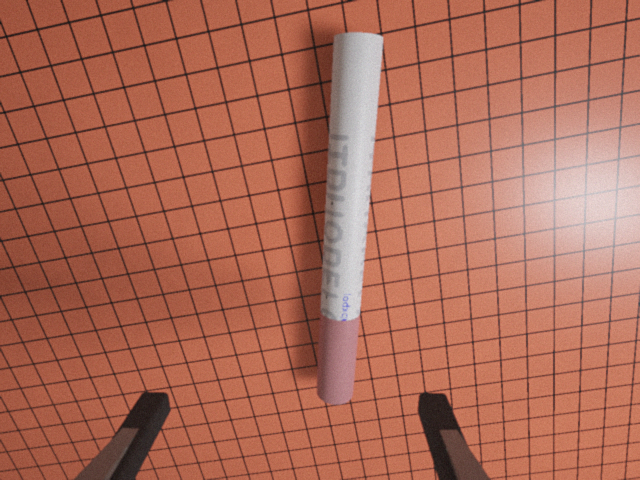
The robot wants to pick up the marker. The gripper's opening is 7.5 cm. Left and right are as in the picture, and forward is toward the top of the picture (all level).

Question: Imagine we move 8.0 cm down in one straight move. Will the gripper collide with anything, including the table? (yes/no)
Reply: yes

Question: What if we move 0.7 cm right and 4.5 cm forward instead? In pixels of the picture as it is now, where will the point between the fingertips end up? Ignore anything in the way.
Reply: (314, 263)

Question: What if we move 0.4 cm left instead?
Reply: (281, 401)
